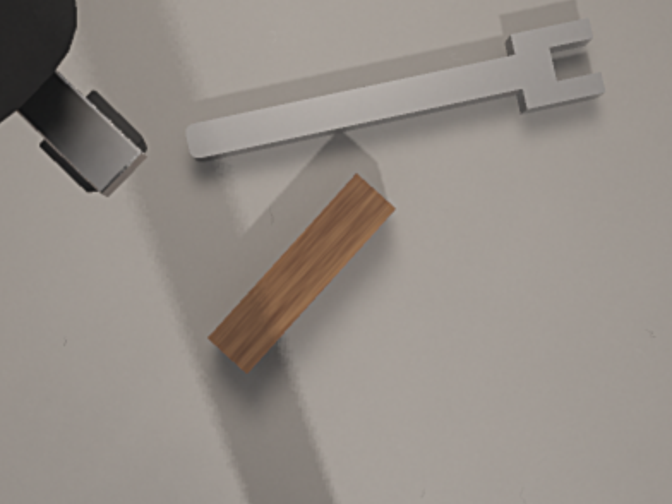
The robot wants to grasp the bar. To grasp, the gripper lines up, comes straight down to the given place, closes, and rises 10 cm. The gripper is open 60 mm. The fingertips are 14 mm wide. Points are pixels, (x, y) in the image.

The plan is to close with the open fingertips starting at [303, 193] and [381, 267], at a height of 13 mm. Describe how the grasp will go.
It's held firmly, and lifts cleanly.
